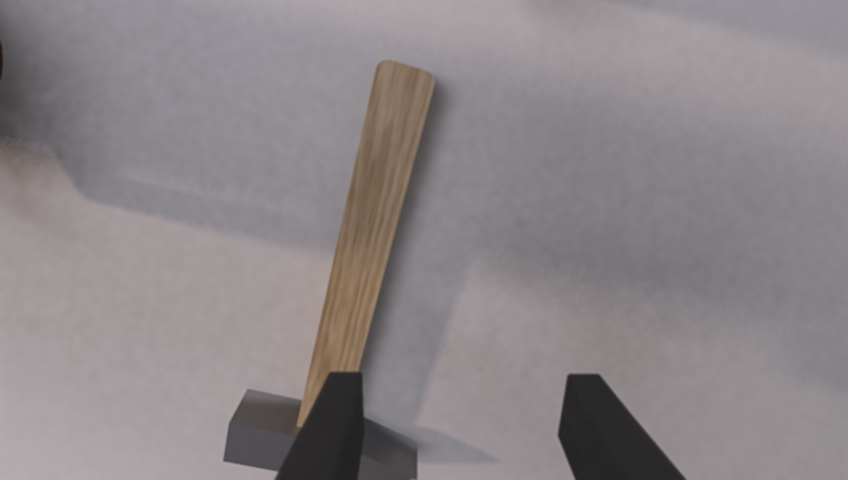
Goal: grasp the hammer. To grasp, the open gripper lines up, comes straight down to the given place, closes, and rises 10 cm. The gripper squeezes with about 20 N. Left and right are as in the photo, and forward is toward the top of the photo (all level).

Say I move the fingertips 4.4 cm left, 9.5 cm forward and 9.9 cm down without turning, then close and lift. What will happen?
A finger hits the hammer on the way in.

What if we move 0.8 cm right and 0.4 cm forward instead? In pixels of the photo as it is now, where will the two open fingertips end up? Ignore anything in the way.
(391, 392) and (591, 394)

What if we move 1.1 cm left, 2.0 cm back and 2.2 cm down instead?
(341, 407) and (504, 408)

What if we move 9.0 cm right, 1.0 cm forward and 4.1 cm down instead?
(626, 299) and (778, 301)

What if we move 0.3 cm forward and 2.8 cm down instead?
(372, 339) and (537, 341)

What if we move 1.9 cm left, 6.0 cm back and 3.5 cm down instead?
(333, 464) and (472, 465)

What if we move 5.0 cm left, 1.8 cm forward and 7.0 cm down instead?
(256, 251) and (391, 253)

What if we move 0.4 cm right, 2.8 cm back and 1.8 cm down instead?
(385, 433) and (547, 434)
